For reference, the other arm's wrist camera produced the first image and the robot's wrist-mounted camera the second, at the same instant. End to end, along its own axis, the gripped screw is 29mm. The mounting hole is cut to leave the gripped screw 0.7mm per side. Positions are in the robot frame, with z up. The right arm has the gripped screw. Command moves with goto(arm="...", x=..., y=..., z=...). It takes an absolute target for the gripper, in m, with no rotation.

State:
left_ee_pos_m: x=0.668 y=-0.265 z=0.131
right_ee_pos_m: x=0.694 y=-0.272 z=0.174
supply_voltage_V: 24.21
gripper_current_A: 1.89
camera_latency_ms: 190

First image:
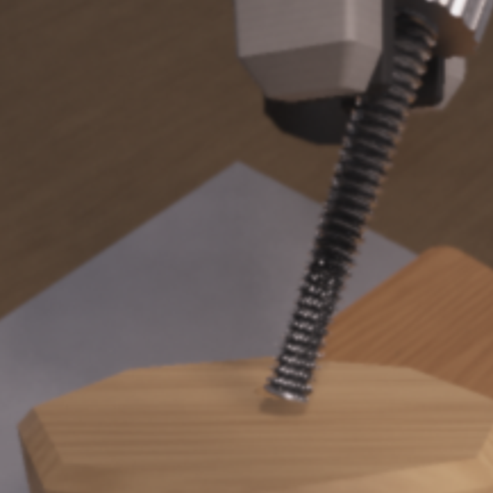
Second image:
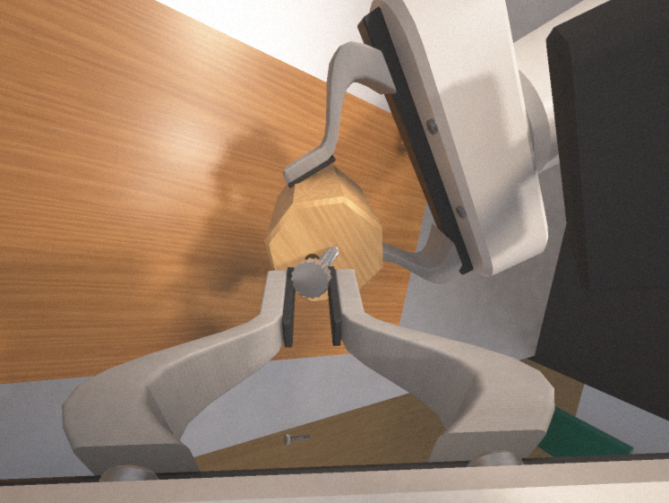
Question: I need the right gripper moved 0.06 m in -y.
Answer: goto(arm="right", x=0.694, y=-0.332, z=0.174)
